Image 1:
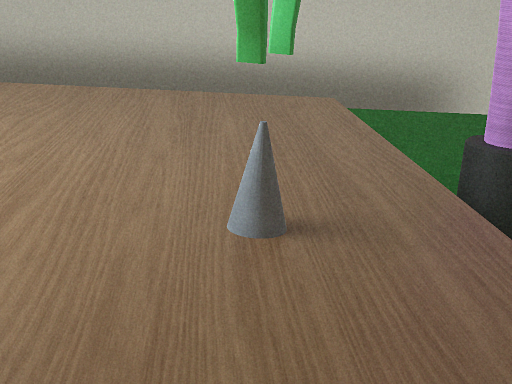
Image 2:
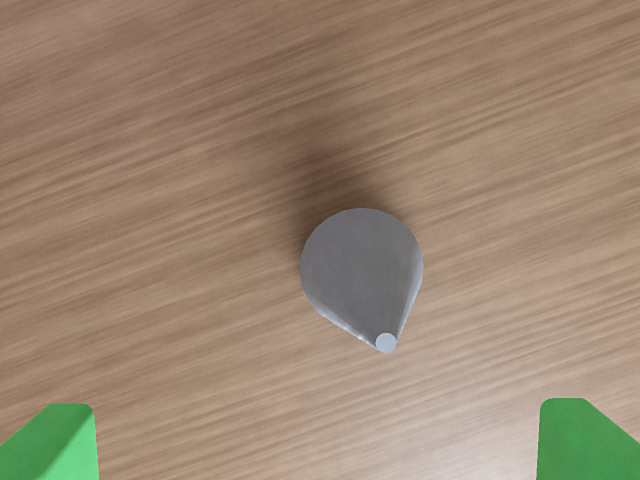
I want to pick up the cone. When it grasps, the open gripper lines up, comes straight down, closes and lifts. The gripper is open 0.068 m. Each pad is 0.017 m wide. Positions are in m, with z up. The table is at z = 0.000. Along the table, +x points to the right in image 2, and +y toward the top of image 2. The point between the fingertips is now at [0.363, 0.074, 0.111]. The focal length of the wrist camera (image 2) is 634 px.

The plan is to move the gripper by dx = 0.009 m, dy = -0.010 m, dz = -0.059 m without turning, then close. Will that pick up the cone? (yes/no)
no

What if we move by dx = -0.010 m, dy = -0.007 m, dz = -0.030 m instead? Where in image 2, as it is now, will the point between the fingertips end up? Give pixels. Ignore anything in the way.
[267, 410]

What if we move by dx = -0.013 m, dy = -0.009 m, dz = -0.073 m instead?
[266, 348]

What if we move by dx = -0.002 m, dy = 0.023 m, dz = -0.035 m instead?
[306, 261]

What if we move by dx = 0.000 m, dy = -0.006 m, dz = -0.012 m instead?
[317, 446]
